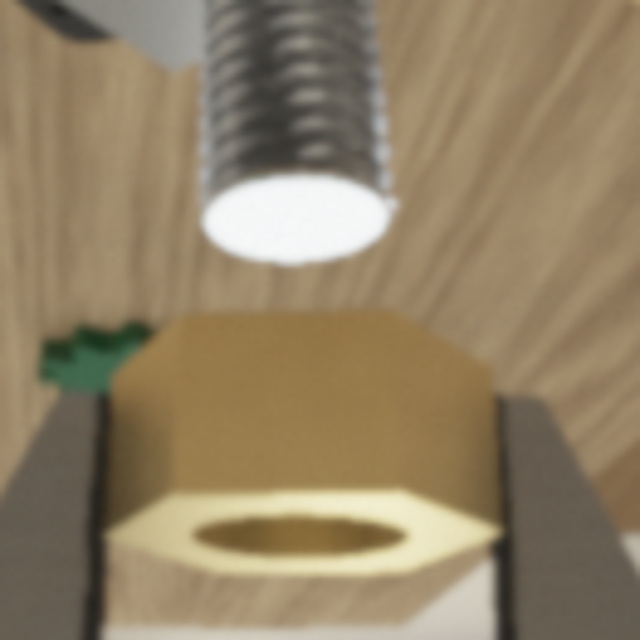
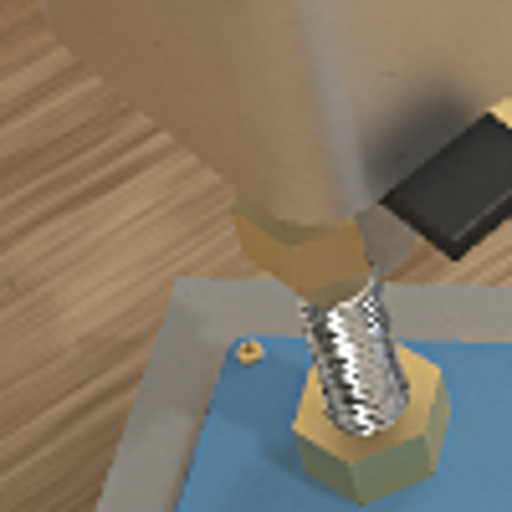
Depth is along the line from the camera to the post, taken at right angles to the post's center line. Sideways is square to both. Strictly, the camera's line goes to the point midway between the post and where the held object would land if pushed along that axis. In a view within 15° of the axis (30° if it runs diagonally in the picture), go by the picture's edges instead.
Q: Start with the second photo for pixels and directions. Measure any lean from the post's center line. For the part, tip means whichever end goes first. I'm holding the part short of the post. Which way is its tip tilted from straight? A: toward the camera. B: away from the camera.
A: B
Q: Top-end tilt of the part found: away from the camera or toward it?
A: The top end is tilted 2° toward the camera.
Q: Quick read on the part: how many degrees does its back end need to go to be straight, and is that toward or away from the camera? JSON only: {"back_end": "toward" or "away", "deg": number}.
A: {"back_end": "away", "deg": 2}
